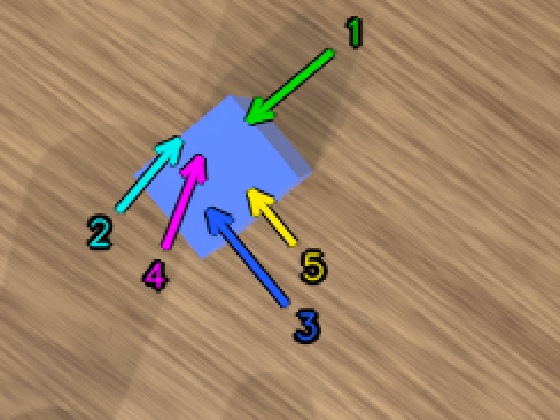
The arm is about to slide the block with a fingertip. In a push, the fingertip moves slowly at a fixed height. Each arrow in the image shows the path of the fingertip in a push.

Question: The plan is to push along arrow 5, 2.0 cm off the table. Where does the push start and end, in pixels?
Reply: From (293, 243) to (252, 193)

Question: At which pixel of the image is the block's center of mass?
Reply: (229, 173)

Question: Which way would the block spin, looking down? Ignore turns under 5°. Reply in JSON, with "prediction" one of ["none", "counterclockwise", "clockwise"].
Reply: {"prediction": "none"}
